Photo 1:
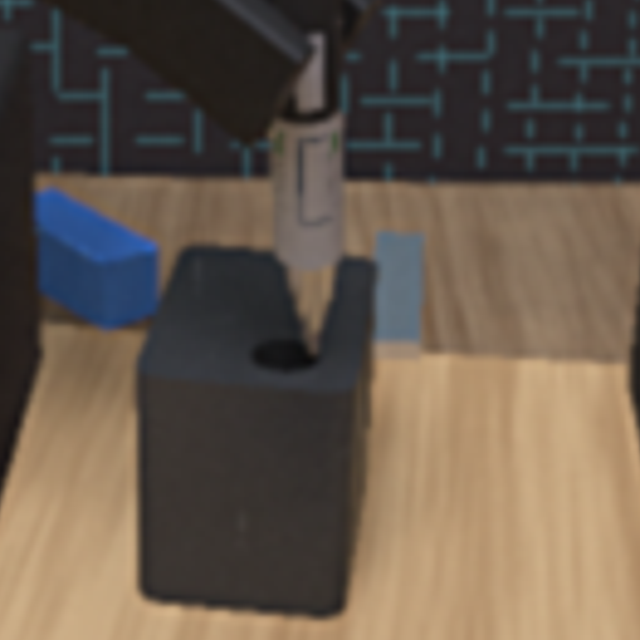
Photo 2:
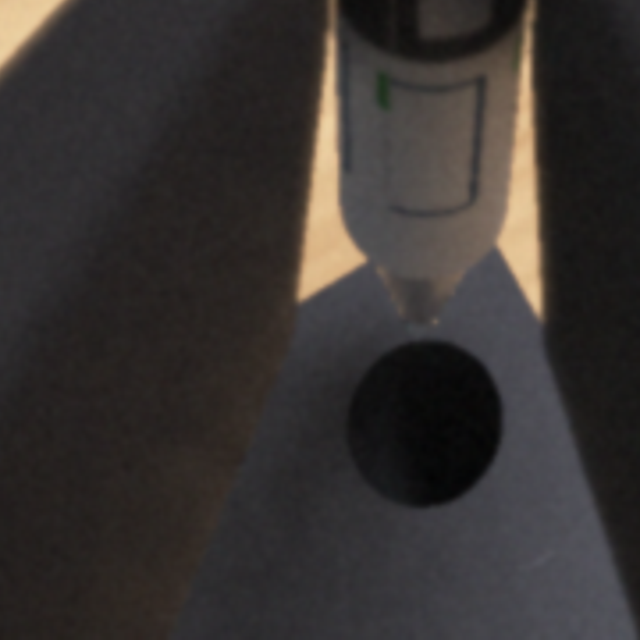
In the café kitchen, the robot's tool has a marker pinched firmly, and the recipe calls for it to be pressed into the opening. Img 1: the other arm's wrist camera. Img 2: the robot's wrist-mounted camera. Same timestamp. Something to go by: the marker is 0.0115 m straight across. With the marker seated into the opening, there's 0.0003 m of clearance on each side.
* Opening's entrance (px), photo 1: [285, 355]
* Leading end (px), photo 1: [313, 351]
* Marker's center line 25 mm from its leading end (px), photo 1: [309, 237]
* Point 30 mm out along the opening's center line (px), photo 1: [290, 196]
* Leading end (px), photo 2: [418, 332]
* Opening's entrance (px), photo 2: [424, 421]
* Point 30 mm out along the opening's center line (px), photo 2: [325, 294]
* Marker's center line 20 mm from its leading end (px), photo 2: [422, 215]
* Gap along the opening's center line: 2.8 mm
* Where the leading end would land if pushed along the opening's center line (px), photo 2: [426, 344]
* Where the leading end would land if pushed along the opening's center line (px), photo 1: [312, 365]
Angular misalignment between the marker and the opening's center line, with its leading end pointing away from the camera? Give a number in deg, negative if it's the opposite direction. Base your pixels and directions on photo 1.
14
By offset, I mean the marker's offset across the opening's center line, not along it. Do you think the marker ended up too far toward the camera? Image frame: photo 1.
Yes
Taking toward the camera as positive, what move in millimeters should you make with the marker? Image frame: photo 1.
-3.2 mm
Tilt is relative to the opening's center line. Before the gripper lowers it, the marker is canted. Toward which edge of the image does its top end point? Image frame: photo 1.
Left
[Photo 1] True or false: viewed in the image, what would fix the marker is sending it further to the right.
False
